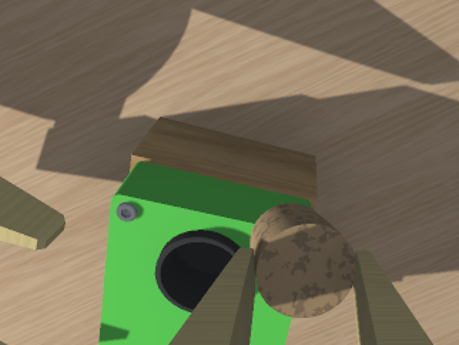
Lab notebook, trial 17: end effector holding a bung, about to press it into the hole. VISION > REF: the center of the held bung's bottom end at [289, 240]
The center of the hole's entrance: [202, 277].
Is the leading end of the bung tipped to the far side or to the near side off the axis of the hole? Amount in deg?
Far side, 9 deg

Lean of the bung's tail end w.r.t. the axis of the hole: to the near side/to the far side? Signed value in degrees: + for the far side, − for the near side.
-9

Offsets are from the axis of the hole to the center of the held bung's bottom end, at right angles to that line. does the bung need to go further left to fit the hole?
yes

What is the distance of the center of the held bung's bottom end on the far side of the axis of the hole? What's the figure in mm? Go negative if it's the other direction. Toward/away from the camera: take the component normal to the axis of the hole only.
-27

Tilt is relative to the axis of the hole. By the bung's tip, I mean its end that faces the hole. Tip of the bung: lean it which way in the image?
Right

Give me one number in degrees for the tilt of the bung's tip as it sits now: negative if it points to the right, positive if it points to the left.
+11°
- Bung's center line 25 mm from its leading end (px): [305, 269]
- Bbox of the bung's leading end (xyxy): [250, 203, 327, 276]
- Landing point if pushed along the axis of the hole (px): [290, 226]
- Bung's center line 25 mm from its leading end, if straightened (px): [287, 278]
